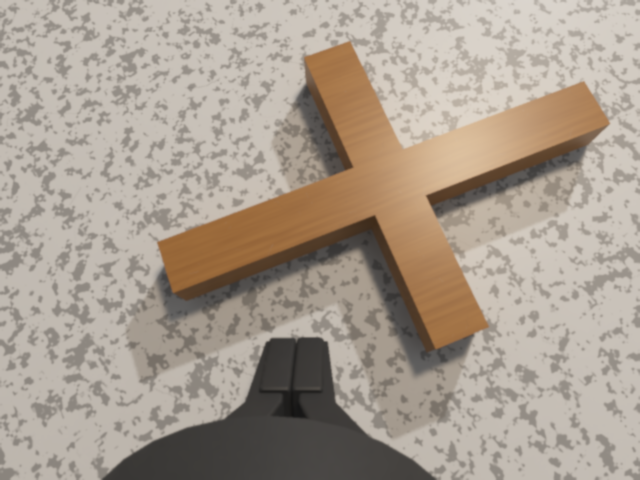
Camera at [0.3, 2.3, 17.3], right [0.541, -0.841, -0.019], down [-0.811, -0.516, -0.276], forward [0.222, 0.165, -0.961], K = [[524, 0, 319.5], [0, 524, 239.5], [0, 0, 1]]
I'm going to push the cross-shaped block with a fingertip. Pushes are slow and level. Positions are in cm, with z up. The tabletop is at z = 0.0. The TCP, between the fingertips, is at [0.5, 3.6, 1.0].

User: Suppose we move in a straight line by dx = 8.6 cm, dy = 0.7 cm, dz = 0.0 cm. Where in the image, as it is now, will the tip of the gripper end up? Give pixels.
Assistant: [418, 131]

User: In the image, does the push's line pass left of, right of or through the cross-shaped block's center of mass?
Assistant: Through it

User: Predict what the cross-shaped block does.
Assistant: It slides along with almost no turn.

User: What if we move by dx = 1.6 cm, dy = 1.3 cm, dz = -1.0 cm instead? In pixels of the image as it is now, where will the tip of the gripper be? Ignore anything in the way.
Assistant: [292, 298]

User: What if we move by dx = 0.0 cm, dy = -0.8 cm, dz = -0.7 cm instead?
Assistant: [320, 376]

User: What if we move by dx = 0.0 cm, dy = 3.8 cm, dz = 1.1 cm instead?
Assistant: [188, 287]

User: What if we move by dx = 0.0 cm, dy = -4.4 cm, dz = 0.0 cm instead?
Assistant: [425, 446]

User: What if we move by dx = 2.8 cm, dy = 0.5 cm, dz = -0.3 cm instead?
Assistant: [333, 279]
